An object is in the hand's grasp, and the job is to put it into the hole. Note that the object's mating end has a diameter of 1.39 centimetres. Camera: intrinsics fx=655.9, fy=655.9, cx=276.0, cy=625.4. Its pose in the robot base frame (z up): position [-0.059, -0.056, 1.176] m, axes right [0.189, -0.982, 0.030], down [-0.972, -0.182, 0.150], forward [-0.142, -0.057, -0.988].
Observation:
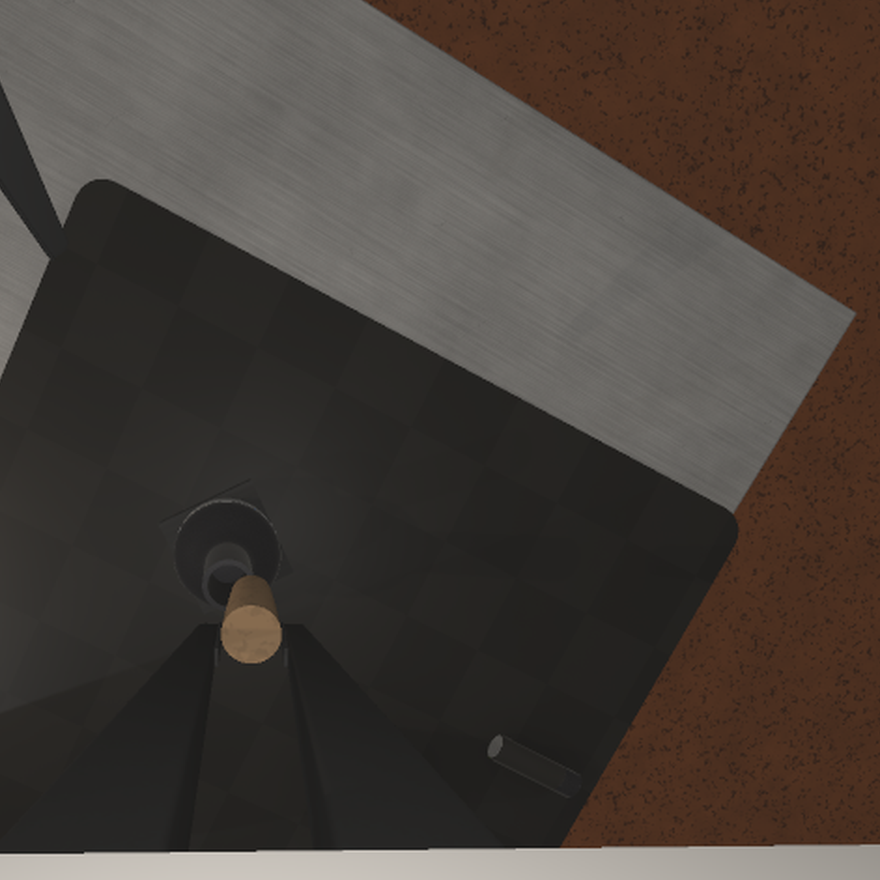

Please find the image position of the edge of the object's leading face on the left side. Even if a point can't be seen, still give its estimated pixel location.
[231, 595]
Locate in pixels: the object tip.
[251, 595]
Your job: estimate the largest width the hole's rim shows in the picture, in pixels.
42 px
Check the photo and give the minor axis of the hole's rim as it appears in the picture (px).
41 px
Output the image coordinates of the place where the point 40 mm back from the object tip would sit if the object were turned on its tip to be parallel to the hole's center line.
[258, 628]
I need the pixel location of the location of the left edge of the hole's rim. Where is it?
[207, 586]
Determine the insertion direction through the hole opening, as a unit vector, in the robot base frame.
[0.09, 0.07, -0.99]
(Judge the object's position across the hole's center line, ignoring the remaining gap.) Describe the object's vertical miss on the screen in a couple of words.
Too far up
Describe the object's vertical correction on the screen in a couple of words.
Move it down
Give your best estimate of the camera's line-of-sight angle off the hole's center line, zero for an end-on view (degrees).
11°
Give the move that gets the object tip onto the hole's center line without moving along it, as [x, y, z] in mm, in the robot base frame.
[-2.8, 6.3, 0.2]
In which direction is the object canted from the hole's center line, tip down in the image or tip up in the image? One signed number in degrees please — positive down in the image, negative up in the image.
-1
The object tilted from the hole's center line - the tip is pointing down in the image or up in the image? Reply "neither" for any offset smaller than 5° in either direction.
neither
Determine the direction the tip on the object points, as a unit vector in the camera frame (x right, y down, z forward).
[-0.04, -0.27, 0.96]
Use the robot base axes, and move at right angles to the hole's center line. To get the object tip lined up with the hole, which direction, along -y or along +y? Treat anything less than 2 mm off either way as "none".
+y
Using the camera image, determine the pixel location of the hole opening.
[228, 585]
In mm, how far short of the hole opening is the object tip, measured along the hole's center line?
Unclear from nearly end-on: probably 19 to 42 mm. A look from the side would settle it.
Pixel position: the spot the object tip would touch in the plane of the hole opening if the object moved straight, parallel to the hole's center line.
[248, 581]
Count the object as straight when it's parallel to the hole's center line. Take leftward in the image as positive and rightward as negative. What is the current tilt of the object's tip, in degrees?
-2°
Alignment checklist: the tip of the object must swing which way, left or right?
left
